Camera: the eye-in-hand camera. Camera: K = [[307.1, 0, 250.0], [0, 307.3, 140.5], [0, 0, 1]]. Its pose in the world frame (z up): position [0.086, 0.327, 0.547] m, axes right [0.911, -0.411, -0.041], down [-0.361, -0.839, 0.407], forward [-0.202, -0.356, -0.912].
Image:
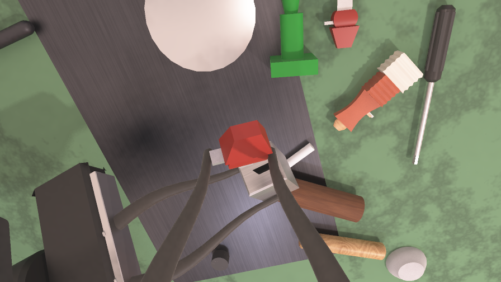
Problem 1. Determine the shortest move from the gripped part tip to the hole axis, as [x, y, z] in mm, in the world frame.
[3.7, 0.3, -0.3]

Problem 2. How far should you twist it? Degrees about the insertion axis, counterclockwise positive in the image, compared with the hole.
+5

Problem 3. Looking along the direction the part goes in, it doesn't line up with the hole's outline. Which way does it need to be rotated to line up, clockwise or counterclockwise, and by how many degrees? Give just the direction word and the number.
counterclockwise 5

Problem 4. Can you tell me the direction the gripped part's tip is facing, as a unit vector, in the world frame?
[-0.35, -0.66, -0.67]

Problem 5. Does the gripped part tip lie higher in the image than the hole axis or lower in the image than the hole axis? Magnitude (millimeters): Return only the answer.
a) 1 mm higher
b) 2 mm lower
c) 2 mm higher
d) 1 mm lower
b

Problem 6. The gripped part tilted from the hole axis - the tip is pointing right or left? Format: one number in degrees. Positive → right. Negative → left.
-19

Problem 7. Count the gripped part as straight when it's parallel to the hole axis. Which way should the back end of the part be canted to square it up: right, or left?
It should be canted left.

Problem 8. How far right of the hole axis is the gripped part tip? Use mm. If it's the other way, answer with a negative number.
-3

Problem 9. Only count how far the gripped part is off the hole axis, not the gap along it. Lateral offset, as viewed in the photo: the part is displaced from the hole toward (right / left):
Left

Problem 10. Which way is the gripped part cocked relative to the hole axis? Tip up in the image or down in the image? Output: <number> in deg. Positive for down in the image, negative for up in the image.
8
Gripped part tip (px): [245, 163]
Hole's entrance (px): [263, 168]
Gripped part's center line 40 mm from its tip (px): [245, 130]
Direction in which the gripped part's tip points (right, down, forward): [-0.02, 0.40, 0.92]
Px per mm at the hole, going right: 1.6
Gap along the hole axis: 24 mm
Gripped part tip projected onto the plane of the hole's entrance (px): [258, 171]
